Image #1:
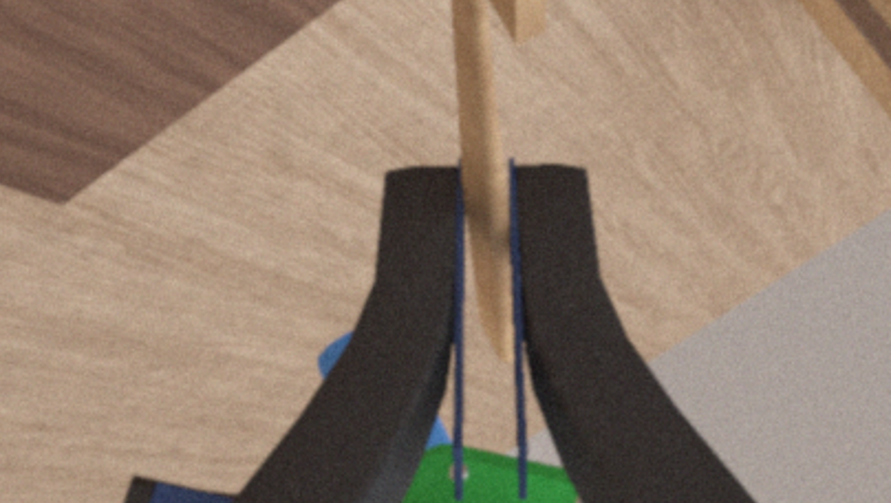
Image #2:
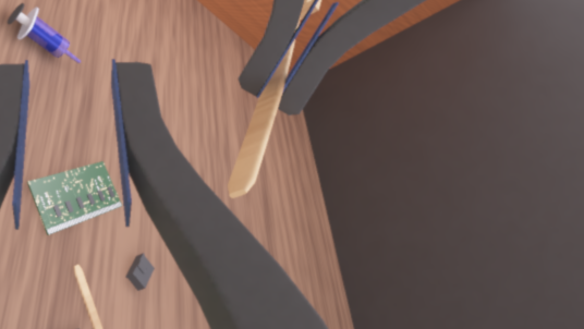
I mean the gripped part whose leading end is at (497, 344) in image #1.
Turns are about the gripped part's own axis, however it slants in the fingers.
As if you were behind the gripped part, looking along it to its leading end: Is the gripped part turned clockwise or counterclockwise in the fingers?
Counterclockwise
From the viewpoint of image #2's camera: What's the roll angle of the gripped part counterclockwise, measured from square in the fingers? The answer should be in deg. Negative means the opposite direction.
-26
